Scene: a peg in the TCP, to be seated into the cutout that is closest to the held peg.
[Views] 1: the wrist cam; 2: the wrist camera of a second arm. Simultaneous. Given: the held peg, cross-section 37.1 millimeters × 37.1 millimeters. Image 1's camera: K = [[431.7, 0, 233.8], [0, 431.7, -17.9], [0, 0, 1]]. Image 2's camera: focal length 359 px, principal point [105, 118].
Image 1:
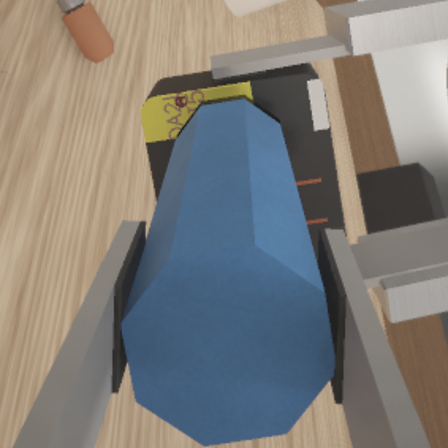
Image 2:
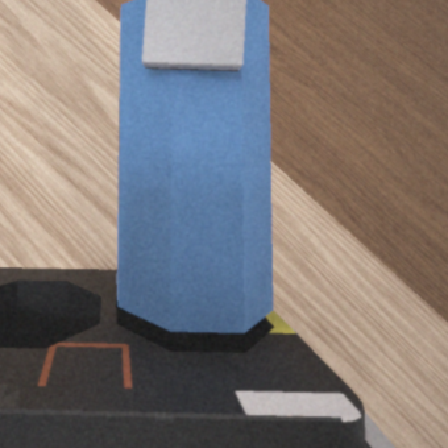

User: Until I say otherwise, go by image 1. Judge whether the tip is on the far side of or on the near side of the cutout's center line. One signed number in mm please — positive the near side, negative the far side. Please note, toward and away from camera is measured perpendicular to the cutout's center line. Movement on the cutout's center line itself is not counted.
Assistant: 0
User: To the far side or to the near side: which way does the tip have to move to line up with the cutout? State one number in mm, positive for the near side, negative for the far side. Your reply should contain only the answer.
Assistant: 0
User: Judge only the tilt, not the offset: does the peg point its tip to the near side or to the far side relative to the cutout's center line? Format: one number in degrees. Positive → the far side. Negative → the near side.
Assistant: 0
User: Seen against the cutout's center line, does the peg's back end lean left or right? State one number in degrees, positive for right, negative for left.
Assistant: 0
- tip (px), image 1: [231, 153]
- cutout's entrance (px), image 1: [231, 147]
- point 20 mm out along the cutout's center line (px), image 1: [230, 177]
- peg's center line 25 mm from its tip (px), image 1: [230, 193]
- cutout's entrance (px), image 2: [188, 310]
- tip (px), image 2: [188, 294]
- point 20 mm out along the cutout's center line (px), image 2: [188, 232]
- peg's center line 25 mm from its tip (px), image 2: [188, 197]
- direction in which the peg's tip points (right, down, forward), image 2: [-0.01, 1.00, -0.07]
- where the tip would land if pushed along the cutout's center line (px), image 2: [188, 310]
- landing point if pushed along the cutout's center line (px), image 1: [231, 147]
